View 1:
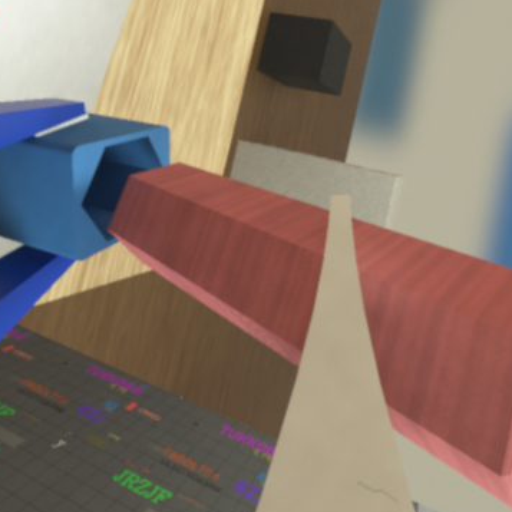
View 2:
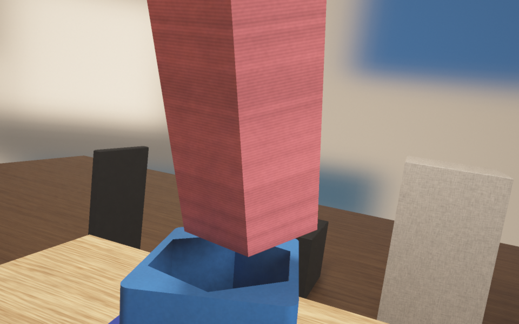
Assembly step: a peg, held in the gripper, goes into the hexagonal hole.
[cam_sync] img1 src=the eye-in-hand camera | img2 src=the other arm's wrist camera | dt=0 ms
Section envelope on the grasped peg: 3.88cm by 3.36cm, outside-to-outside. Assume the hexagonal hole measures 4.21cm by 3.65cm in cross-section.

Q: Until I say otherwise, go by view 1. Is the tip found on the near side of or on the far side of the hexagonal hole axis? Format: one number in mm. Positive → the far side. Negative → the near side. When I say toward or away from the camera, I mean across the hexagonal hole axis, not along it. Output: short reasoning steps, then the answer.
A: View 1: tip at (159, 210), hexagonal hole at (128, 186)
View 2: tip at (252, 211), hexagonal hole at (224, 257)
Let g be the gap along the axis, d the offset away from view 1's camera, and s the offset downward in view 1
s ≈ 5.7 mm
In view 1 it looks 12.8 mm out along the axis: 0.76 g + 0.65 d - 0.01 s = 12.8
In view 2 it looks 6.8 mm across the axis (right is positive): 0.6 d + 0.8 s = 6.8
Solving: g = 13.7 mm, d = 3.7 mm
=> 3.7

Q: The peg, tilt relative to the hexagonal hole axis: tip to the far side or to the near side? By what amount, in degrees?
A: 21° to the far side

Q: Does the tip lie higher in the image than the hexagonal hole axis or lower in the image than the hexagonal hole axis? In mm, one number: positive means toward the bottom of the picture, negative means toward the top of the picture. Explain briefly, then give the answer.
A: Tip at (159, 210), hexagonal hole at (128, 186)
Gap along the axis ≈ 13.9 mm
Pushed straight in, it lands at (129, 203)
Its miss has a component of 15.4 px toward the bottom of the picture
Scale that way ≈ 2.69 px/mm
Offset = 15.4 / 2.69 = 5.7 mm
=> 5.7

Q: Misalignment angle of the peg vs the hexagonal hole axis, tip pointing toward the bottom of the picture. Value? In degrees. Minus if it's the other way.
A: -6

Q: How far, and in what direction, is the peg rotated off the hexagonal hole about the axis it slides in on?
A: 4 degrees counterclockwise

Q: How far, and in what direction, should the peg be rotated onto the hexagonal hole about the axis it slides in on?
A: 4 degrees clockwise

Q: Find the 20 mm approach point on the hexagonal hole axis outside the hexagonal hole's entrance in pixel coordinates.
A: (171, 196)

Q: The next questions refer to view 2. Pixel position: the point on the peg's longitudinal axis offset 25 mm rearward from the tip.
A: (247, 128)

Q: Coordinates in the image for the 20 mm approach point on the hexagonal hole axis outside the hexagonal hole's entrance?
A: (228, 188)

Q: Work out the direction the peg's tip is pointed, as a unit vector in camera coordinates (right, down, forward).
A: [0.04, 0.88, 0.48]

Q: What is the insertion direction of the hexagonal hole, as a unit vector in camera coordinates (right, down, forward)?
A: [-0.07, 0.99, 0.14]

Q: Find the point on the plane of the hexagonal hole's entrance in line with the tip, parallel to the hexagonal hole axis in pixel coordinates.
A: (248, 259)

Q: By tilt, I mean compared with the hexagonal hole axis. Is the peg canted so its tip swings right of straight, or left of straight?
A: Right

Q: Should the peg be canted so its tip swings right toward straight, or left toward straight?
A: Left

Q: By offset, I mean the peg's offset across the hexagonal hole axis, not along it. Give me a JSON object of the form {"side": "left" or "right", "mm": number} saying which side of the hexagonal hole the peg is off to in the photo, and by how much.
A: {"side": "right", "mm": 6.8}

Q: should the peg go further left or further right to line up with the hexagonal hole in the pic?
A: further left
